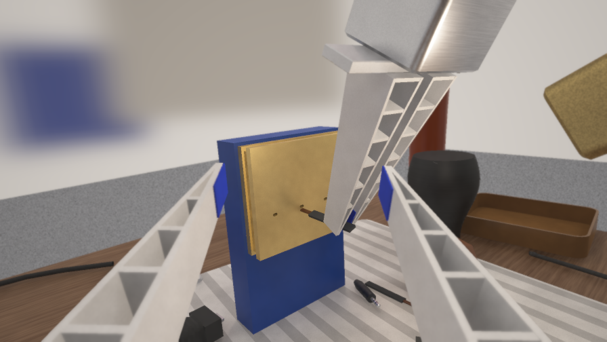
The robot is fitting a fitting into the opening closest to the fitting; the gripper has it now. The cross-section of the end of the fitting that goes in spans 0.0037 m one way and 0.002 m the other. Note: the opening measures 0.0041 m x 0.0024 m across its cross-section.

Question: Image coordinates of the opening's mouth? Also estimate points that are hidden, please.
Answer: (301, 206)
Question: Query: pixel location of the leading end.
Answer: (301, 209)
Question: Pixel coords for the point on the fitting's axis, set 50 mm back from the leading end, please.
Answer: (344, 225)
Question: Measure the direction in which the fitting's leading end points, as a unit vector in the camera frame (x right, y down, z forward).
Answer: [-0.62, -0.15, 0.77]
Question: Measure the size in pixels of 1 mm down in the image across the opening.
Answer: 1.2
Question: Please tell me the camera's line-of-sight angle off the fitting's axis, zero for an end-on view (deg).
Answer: 41 deg
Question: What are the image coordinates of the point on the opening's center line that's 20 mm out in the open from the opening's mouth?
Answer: (317, 211)
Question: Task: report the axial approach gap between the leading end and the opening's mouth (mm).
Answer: 1 mm
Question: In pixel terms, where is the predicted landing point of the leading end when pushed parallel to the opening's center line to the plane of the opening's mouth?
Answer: (301, 209)
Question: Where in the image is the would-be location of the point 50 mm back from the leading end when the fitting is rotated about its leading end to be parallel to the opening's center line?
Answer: (344, 224)
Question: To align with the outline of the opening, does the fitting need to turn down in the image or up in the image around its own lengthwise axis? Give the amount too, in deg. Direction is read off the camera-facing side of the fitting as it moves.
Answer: Hard to tell from this view: probably between 71 deg up and 1 deg up. A closer look or another angle would help.
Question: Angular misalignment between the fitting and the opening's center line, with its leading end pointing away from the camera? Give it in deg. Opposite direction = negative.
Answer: 1
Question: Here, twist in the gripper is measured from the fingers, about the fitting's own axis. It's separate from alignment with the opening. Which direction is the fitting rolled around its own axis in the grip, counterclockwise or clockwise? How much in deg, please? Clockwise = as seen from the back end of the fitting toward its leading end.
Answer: Hard to tell from this view: somewhere between 35 deg clockwise and 35 deg counterclockwise. A closer look or another angle would help.
